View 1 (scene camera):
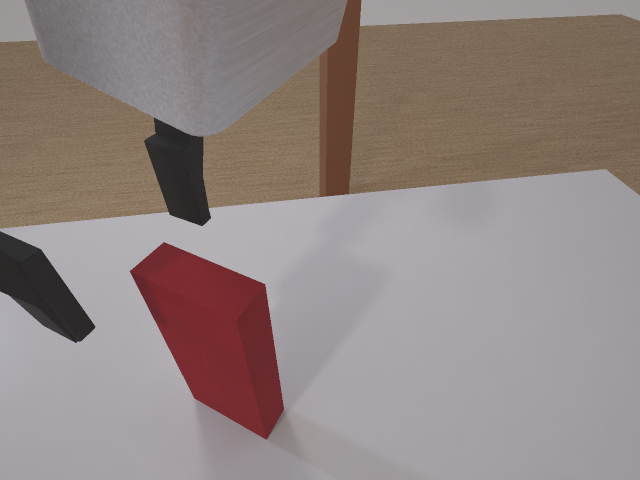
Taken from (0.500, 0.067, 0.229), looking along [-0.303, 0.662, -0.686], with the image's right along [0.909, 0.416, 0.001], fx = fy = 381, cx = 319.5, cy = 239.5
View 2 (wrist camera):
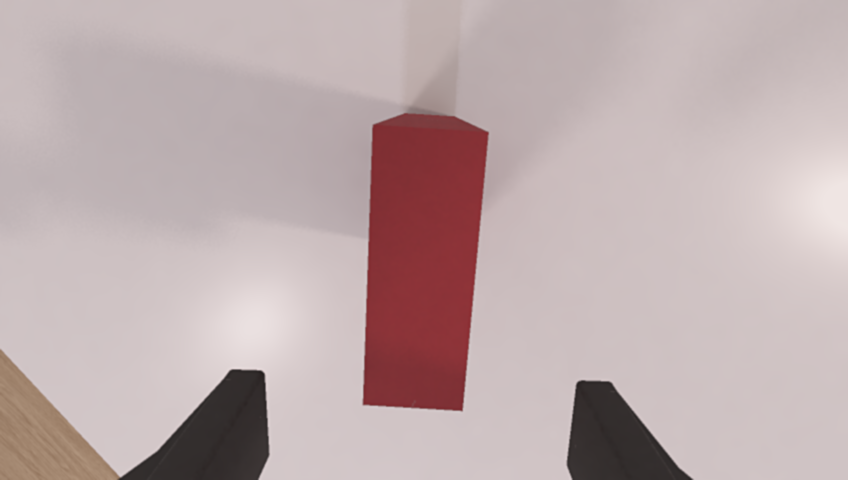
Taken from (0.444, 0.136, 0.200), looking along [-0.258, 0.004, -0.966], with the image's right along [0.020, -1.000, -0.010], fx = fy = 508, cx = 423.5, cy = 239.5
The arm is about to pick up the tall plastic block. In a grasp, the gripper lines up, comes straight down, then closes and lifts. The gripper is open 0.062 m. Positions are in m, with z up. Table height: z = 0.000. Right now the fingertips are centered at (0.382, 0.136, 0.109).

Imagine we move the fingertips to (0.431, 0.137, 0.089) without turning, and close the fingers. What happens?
It's held firmly, and lifts cleanly.

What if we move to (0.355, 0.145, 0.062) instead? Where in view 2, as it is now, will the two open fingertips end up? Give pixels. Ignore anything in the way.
(291, 400) and (492, 406)

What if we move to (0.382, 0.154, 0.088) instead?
(225, 362) and (477, 370)

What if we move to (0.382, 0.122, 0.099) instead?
(344, 388) and (619, 396)

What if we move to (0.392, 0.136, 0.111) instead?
(262, 373) and (577, 383)

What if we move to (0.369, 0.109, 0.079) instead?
(407, 393) and (637, 400)
